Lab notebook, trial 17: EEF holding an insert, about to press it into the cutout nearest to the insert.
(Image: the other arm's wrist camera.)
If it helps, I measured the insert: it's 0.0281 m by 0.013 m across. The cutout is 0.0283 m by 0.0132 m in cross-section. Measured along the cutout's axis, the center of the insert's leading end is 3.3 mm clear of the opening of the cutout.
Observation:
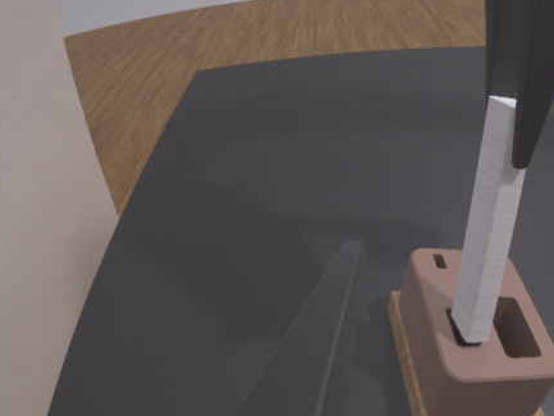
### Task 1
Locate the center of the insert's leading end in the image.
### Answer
(469, 326)
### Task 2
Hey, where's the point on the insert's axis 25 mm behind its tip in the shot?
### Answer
(477, 286)
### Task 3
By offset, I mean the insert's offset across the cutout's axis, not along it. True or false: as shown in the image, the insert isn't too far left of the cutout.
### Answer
True
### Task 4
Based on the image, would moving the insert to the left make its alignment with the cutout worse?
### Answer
No
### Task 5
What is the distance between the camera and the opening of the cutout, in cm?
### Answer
28.4 cm
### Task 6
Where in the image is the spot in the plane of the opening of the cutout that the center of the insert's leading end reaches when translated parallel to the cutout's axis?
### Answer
(467, 331)
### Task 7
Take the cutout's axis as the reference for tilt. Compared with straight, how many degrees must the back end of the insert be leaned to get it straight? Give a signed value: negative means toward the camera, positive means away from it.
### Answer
-9.2°
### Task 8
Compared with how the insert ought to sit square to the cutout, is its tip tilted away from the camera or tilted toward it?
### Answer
Toward it
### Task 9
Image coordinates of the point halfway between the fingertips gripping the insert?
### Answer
(504, 157)
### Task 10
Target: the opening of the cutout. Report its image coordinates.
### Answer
(463, 325)
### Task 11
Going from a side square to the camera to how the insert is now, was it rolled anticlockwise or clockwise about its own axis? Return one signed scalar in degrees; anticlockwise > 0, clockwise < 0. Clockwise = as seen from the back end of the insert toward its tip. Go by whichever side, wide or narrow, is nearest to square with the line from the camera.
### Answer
+25.2
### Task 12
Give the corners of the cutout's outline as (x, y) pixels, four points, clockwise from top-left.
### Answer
(445, 307), (467, 307), (481, 345), (458, 345)
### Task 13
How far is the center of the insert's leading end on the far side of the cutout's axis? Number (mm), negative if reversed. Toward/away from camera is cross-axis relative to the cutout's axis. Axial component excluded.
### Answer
-3
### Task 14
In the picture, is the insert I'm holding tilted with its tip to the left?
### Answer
No
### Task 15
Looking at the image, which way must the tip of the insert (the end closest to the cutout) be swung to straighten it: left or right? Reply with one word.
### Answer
left
